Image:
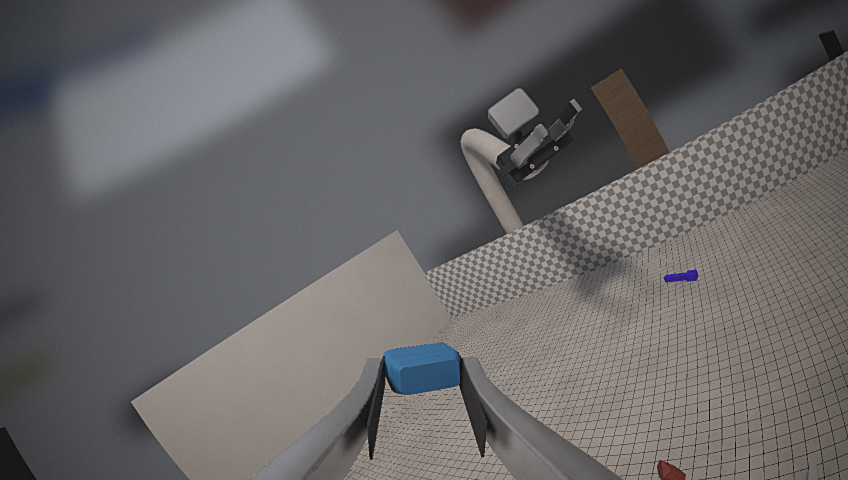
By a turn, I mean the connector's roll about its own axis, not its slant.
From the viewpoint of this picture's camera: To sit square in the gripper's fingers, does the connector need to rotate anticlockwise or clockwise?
Clockwise
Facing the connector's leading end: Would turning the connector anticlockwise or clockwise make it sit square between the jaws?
Anticlockwise
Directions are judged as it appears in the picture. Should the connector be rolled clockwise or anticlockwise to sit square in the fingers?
Clockwise
